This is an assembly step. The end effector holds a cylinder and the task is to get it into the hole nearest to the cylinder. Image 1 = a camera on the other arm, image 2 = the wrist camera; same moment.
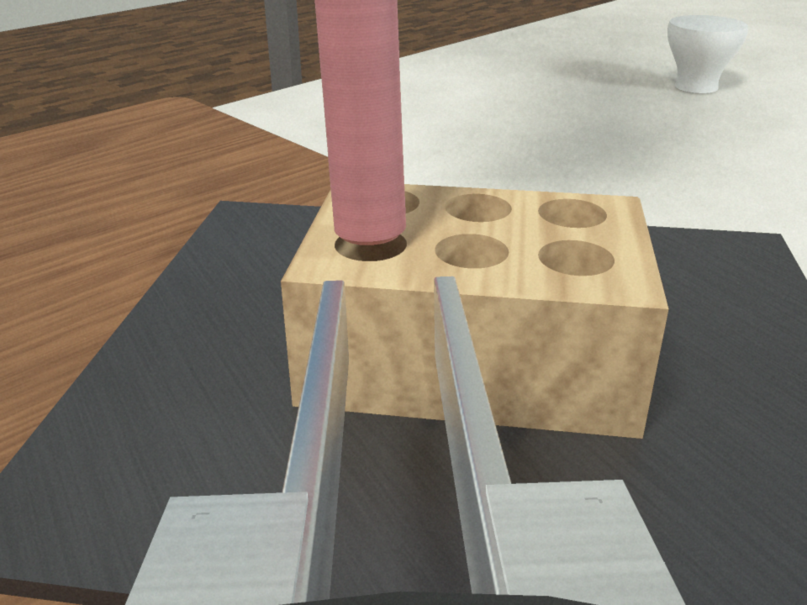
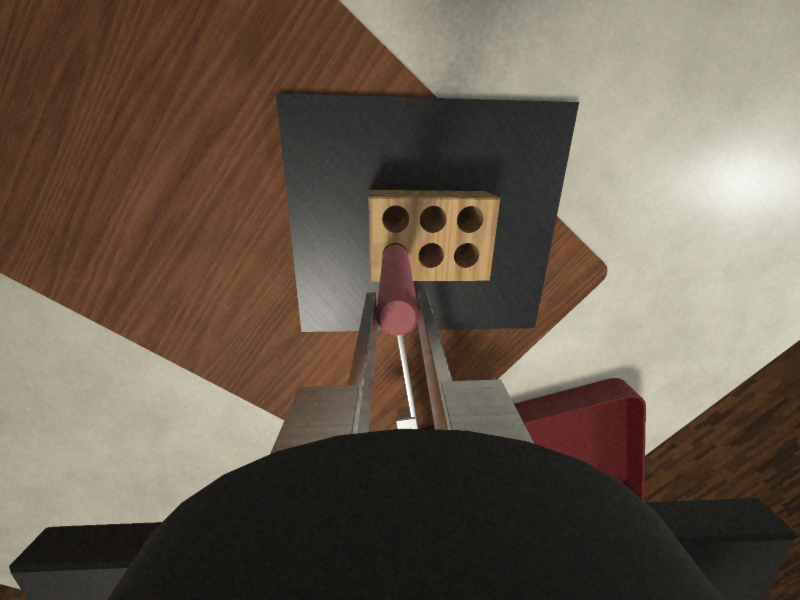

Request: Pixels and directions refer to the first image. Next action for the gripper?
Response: Tilt the cylinder's rear end 4° towards the camera, pivoting on its tip. Then slide it straight in.
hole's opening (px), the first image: (370, 244)
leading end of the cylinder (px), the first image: (370, 233)
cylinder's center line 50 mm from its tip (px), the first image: (357, 18)
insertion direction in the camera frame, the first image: [0.01, 0.85, 0.52]
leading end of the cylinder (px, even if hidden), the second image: (395, 256)
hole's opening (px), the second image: (395, 255)
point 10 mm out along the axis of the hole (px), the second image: (396, 260)
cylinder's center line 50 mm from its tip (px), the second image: (396, 278)
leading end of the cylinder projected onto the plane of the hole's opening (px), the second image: (395, 255)
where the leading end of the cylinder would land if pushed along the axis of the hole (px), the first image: (370, 243)

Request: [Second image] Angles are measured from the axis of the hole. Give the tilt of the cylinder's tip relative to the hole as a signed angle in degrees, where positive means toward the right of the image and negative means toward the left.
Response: +2°
